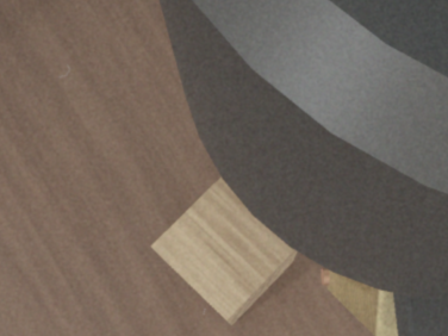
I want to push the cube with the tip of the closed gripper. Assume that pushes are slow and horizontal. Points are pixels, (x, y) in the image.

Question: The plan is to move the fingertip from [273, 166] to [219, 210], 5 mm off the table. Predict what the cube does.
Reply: It slides, and turns counterclockwise by about 30° (seen from above).
